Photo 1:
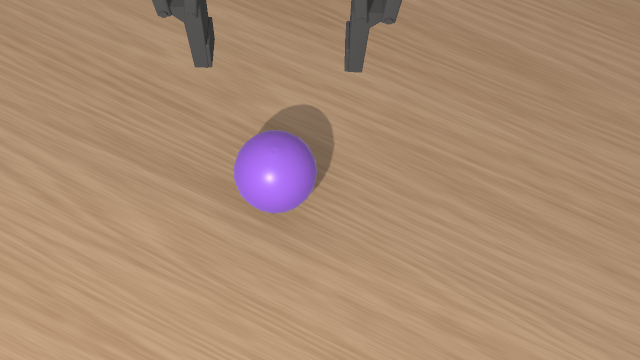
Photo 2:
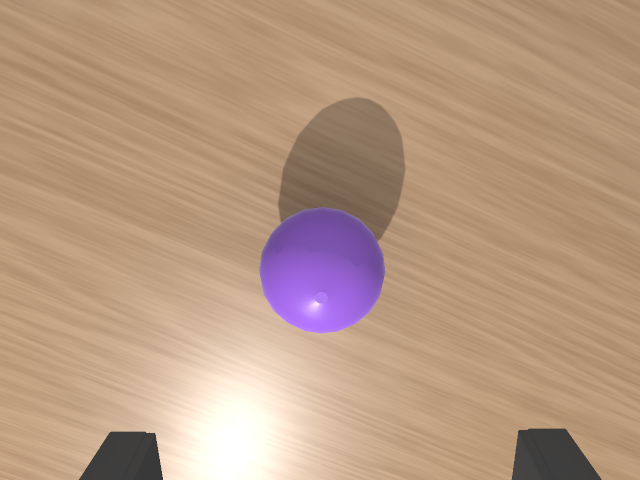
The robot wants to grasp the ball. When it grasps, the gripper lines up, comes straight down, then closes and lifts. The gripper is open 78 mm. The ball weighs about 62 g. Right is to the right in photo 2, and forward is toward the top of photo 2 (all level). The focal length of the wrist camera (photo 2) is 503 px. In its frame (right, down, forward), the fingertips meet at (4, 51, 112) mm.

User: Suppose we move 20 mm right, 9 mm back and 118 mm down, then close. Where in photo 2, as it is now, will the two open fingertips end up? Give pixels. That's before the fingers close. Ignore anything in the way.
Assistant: (290, 285) and (464, 282)

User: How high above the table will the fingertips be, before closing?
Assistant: 40 mm

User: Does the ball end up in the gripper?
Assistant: No

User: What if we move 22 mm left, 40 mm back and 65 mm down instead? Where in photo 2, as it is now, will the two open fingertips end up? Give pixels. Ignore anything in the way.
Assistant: (168, 420) and (377, 418)

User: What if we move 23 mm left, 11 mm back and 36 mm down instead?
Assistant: (127, 404) and (387, 402)

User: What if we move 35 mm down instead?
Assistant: (199, 377) and (470, 374)

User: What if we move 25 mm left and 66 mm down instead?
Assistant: (148, 323) and (372, 320)

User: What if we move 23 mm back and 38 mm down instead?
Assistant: (208, 432) and (460, 430)

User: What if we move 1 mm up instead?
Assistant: (160, 474) and (514, 472)
